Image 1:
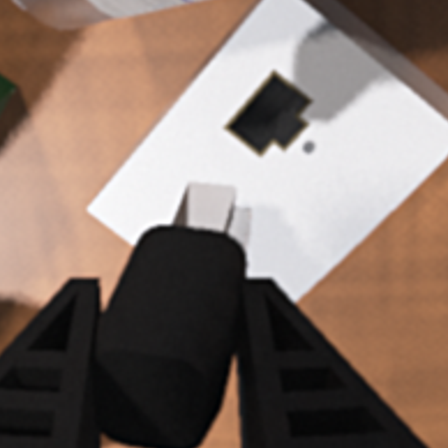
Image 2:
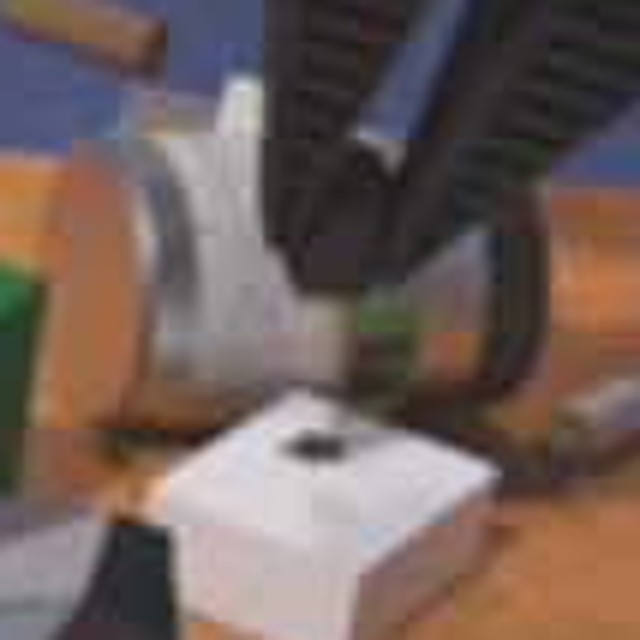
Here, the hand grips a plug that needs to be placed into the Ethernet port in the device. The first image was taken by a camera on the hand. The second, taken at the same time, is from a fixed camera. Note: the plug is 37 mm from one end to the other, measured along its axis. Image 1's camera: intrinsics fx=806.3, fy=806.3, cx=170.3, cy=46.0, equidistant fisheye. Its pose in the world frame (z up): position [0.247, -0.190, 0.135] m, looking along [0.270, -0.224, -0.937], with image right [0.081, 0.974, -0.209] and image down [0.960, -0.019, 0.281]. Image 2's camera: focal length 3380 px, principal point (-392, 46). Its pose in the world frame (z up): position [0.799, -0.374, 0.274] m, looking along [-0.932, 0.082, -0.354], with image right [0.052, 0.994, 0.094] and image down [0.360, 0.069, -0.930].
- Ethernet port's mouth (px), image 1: (267, 114)
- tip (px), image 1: (211, 218)
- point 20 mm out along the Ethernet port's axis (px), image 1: (252, 168)
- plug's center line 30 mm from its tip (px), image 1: (164, 358)
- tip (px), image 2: (308, 359)
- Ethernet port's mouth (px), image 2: (311, 447)
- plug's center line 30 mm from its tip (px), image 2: (340, 196)
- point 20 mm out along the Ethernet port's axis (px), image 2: (331, 341)
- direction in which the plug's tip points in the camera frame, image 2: [-0.09, 0.91, 0.39]
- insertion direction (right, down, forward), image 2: [-0.09, 0.93, 0.35]
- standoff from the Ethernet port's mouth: 20.0 mm
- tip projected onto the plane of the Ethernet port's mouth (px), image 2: (288, 467)
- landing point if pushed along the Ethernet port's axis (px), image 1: (231, 159)
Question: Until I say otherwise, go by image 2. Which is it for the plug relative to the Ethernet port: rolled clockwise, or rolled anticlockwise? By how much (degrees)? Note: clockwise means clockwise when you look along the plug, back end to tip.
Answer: anticlockwise, 36°
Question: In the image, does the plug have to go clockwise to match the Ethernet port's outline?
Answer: Yes.
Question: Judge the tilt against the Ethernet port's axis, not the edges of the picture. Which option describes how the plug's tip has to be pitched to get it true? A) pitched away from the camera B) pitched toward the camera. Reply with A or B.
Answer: B
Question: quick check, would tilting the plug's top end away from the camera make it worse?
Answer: no
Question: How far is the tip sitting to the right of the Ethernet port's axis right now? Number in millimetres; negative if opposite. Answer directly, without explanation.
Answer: -3.2
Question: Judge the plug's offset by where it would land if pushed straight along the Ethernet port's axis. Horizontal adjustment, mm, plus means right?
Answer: 3.2 mm
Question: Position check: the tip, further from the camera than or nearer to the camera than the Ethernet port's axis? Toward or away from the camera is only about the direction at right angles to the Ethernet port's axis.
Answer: nearer
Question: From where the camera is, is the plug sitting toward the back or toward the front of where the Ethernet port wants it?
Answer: front
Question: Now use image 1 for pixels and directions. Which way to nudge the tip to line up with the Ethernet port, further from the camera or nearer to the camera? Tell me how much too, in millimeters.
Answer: nearer, 9.3 mm
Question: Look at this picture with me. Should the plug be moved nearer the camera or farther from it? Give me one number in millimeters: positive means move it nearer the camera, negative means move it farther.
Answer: +9.3 mm
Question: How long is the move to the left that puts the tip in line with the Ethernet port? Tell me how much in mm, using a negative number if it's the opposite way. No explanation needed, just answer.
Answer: -3.2
